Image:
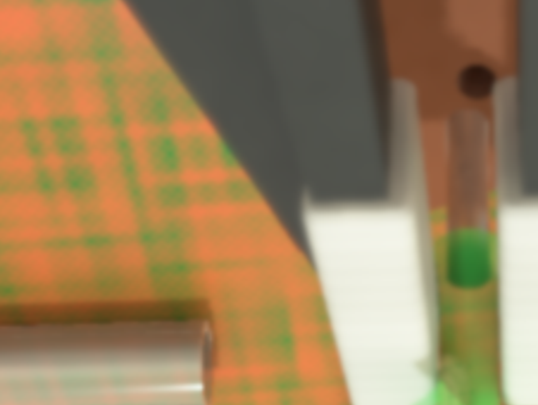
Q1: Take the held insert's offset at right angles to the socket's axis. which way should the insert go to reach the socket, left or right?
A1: right
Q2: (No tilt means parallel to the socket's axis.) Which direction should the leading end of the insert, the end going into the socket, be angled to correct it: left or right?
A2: right
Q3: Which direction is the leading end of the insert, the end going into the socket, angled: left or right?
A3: left
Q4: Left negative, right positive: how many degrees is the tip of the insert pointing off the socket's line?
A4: -2°
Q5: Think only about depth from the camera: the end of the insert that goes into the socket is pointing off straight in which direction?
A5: Toward the camera
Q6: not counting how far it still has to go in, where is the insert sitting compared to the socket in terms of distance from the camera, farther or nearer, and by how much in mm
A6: nearer, 0.9 mm
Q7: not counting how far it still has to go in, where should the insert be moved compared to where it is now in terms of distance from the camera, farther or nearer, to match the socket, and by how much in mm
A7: farther, 0.9 mm
